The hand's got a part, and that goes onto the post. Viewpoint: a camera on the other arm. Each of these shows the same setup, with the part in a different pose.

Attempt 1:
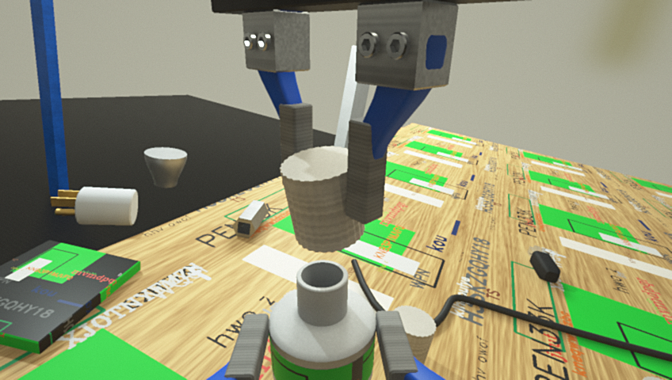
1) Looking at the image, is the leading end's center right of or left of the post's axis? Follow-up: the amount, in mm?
2.6 mm right
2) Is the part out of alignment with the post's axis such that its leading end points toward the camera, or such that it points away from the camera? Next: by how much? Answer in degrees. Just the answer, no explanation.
7° away
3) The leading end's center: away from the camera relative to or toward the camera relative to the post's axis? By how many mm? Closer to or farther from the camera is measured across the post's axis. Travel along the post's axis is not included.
7.5 mm away

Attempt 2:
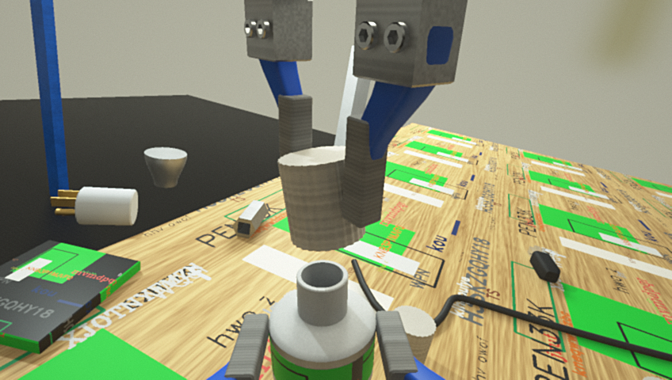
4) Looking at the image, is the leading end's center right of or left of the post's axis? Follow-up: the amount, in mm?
2.0 mm right
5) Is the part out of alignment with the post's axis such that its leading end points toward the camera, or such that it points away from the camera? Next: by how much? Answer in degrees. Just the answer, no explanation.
5° toward
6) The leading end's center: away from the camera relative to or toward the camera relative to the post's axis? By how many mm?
0.3 mm away

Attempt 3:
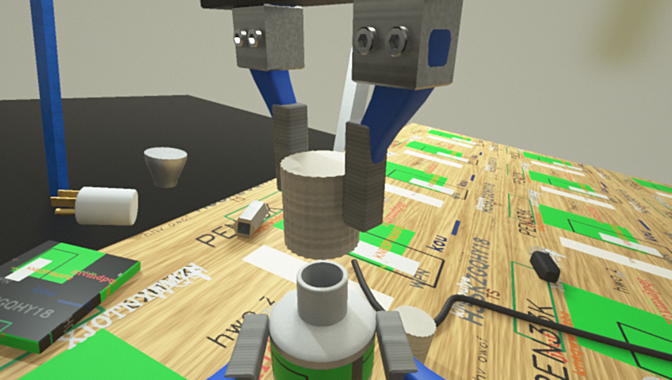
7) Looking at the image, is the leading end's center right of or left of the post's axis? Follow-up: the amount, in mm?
0.0 mm
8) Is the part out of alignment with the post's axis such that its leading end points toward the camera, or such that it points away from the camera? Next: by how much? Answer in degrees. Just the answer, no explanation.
0°
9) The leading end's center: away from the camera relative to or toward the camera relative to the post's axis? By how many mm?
0.0 mm

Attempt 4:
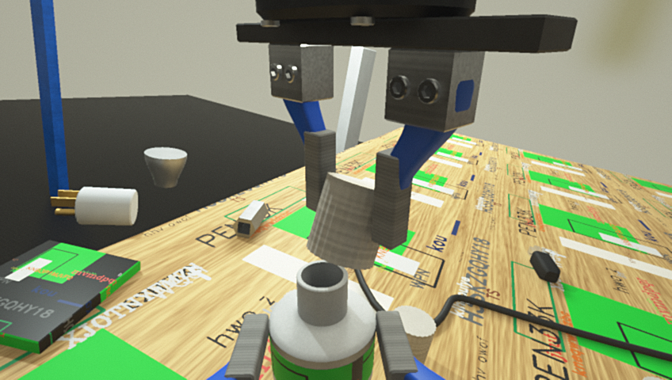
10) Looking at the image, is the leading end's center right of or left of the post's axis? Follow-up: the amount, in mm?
5.8 mm right
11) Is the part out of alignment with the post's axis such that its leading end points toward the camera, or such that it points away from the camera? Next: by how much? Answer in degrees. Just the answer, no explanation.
15° toward
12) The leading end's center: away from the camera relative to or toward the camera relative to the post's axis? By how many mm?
4.6 mm away

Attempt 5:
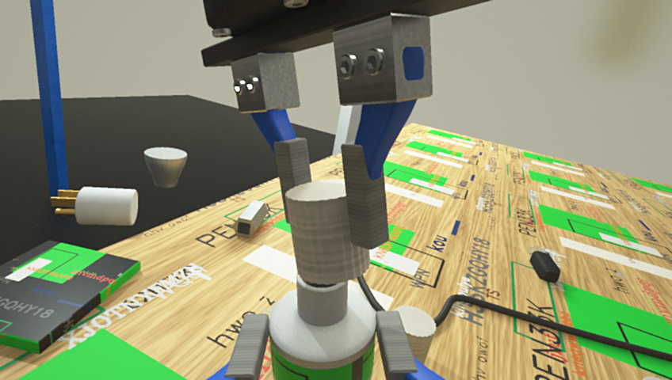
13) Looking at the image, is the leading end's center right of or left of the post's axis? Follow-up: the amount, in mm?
3.7 mm right
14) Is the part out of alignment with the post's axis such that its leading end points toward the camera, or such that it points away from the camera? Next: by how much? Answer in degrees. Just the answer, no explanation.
8° toward
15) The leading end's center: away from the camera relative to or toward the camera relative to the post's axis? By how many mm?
2.2 mm toward
